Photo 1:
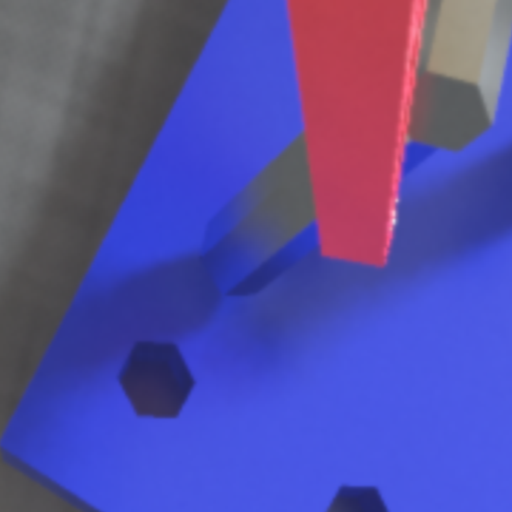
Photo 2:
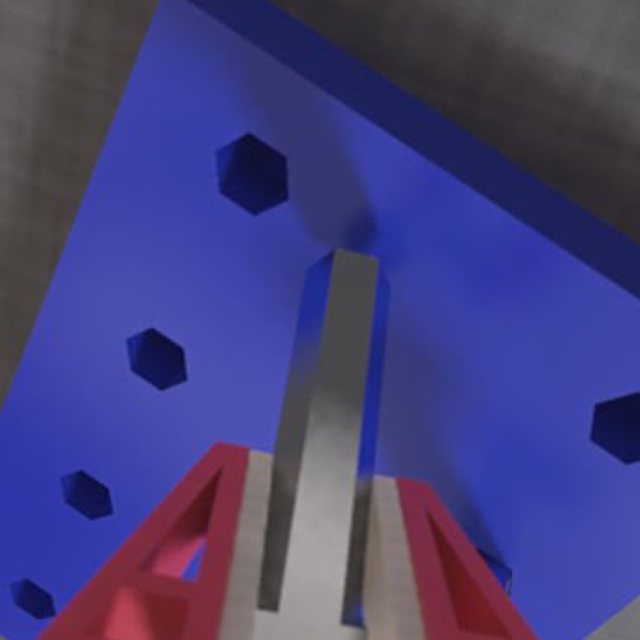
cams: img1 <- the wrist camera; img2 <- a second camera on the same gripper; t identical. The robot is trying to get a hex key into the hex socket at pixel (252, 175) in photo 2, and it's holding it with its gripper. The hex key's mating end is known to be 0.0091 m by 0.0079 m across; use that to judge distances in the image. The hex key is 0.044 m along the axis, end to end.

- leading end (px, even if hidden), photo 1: (229, 261)
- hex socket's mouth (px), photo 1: (156, 380)
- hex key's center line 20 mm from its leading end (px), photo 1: (327, 175)
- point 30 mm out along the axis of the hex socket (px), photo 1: (180, 317)
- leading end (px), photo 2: (349, 273)
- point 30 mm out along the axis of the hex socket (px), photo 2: (100, 294)
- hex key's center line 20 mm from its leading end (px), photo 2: (327, 439)
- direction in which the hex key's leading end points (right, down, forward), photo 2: [0.12, -0.76, 0.64]
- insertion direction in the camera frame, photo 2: [0.32, -0.43, 0.84]
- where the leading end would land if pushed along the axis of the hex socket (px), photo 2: (361, 257)
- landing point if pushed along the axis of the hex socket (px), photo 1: (224, 272)
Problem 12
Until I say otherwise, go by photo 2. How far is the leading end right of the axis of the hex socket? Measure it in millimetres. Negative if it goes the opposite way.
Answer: 12.6
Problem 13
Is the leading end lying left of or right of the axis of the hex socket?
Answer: right
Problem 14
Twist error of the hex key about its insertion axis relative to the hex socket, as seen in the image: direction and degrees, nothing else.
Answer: counterclockwise 13°
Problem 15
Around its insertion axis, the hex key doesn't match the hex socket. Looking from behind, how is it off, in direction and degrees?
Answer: Counter-clockwise by 13°
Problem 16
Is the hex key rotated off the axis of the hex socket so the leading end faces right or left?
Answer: left
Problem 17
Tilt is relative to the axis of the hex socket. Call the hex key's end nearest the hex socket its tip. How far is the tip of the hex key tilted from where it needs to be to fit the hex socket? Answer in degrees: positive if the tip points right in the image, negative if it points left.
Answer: -11°
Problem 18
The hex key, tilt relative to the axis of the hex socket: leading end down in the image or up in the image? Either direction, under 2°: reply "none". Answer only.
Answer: up
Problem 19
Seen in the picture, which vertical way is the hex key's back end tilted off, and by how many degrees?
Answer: Down, 22°
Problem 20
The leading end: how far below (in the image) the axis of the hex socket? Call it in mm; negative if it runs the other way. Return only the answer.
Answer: 8.0
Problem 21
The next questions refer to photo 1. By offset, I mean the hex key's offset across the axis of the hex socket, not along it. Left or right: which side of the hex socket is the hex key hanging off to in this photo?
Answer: right
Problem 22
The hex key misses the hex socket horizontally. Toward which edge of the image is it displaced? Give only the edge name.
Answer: right
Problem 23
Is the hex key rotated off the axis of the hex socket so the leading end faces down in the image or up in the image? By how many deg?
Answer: 10° down
